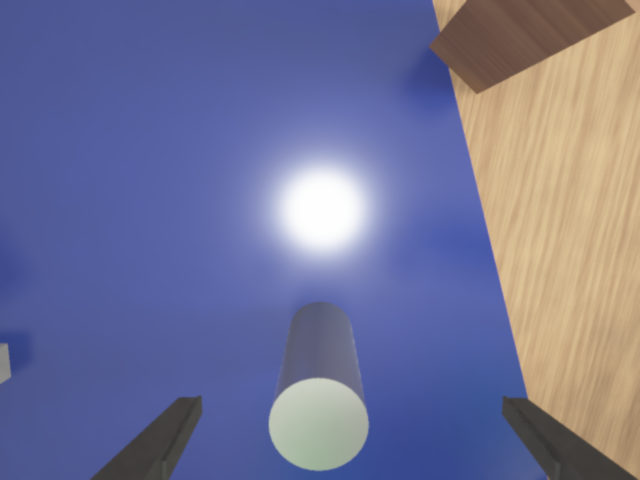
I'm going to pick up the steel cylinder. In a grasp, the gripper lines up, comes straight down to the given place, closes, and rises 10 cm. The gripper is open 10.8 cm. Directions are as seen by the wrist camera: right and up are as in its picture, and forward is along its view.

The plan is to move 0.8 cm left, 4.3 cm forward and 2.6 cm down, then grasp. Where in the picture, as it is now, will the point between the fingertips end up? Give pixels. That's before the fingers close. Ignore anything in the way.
[327, 425]

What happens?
It slips out as the fingers close.

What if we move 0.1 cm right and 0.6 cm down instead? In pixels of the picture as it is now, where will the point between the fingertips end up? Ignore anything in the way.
[354, 422]
